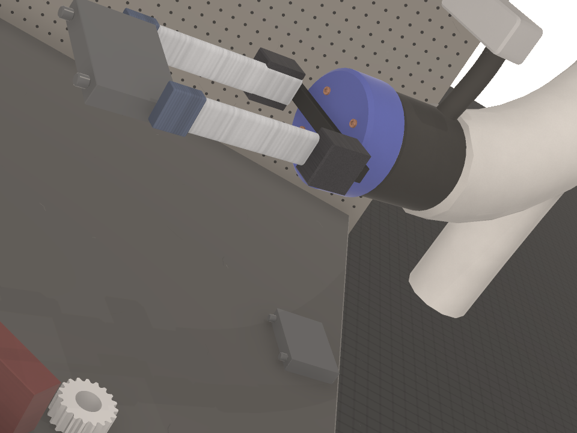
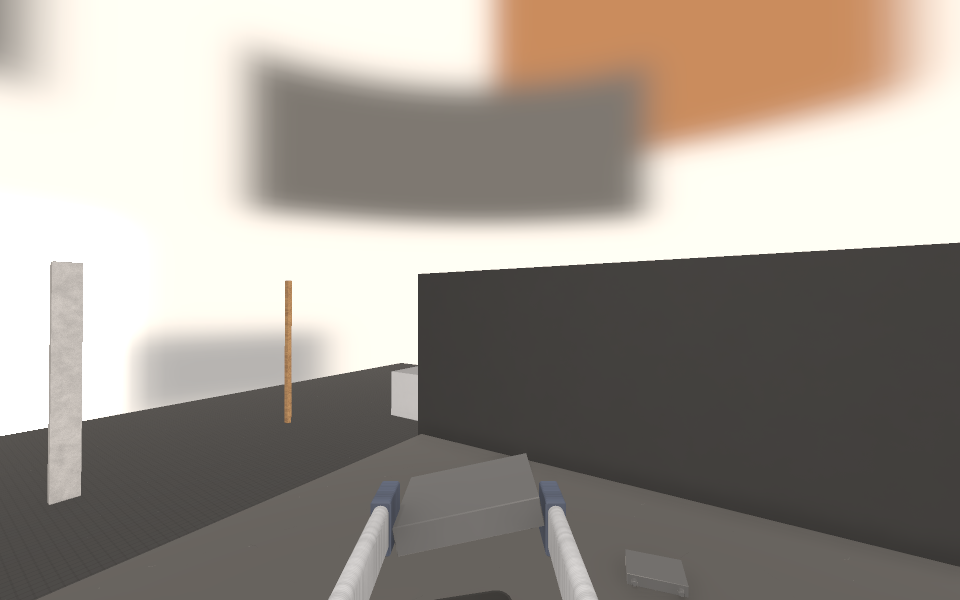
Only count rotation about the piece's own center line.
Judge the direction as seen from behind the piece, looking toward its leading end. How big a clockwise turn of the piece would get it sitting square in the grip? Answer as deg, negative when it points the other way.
12
